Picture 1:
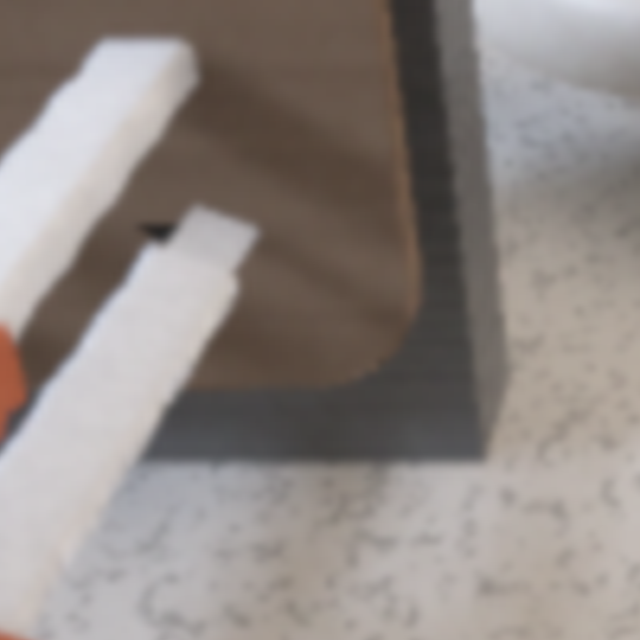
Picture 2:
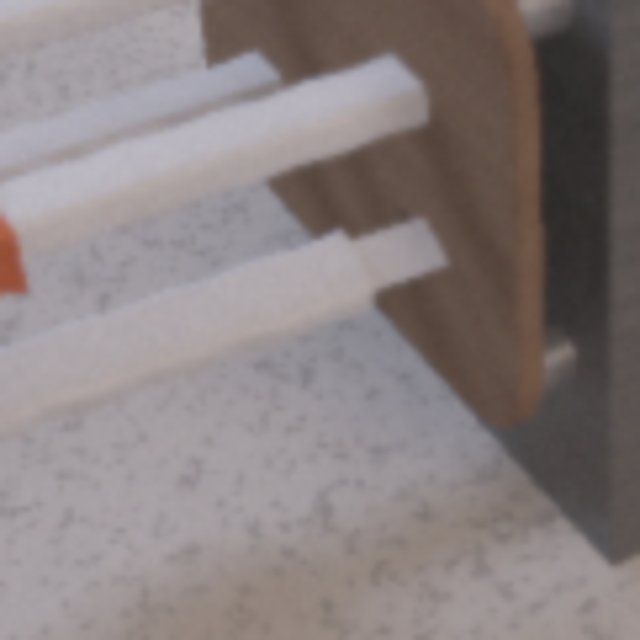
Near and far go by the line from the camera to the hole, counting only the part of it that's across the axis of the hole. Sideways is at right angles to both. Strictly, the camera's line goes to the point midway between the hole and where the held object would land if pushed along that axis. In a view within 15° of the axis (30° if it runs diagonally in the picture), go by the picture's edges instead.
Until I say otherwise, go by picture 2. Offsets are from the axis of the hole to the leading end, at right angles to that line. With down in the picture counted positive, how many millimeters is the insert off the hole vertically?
1 mm
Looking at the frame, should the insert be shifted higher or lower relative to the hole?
Higher
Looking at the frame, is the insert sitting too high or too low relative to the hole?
Too low
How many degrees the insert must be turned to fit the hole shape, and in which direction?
24° counterclockwise
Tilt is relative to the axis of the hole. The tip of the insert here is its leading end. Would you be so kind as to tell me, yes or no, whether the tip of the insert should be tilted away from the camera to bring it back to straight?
Yes
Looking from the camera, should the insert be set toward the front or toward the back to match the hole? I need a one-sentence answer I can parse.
It should be set toward the back.
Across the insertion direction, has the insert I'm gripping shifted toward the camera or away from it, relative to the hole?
It has shifted toward the camera.
